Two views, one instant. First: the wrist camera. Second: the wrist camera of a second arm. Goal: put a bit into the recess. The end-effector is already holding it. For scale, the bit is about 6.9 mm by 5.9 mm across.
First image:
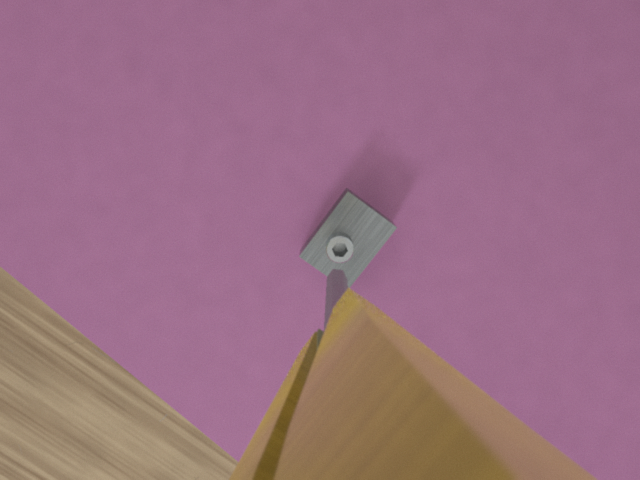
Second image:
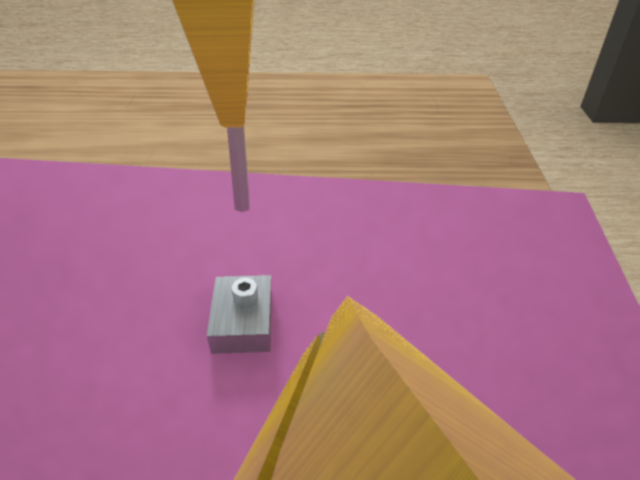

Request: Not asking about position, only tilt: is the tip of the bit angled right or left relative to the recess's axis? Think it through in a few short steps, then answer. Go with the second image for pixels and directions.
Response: Tip at [242, 208]
30 mm back along its center line: [236, 143]
If it were straight, that would be at [234, 143]
The difference has a component of 2.6 px right
At about 2.73 px/mm, that's 2.6 / 2.73 = 1.0 mm
Its tail end leans asin(1.0 / 30) = 2° that way, so its tip points left
So: Left

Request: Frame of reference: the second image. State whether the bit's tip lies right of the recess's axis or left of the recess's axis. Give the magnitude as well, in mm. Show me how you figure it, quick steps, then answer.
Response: Tip at [242, 208], recess at [244, 286]
Gap along the axis ≈ 47.0 mm
Pushed straight in, it lands at [252, 287]
Its miss has a component of 7.9 px right
Scale that way ≈ 2.15 px/mm
Offset = 7.9 / 2.15 = 3.7 mm
So: 3.7 mm right

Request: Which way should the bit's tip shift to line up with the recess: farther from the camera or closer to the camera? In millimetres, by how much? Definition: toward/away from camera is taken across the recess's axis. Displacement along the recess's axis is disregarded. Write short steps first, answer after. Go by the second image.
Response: The second image: tip at [242, 208], recess at [244, 286]
The first image: tip at [337, 277], recess at [339, 249]
Let g be the gap along the axis, d the offset away from the second image's camera, and s the offset to the right in the second image
s ≈ 3.7 mm
In the second image it looks 31.8 mm out along the axis: 0.7 g + 0.72 d - 0.01 s = 31.8
In the first image it looks -2.2 mm across the axis (right is positive): -0.58 d - 0.82 s = -2.2
Solving: g = 47.0 mm, d = -1.4 mm
So: 1.4 mm farther
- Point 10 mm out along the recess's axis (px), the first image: [340, 256]
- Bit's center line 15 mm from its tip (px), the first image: [337, 291]
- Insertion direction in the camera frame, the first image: [0.01, -0.24, 0.97]
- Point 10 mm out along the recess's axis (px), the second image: [242, 271]
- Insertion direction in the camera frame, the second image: [0.00, 0.75, 0.66]
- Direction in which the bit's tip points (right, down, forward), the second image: [-0.03, 0.75, 0.66]
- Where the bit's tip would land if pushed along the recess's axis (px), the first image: [333, 243]
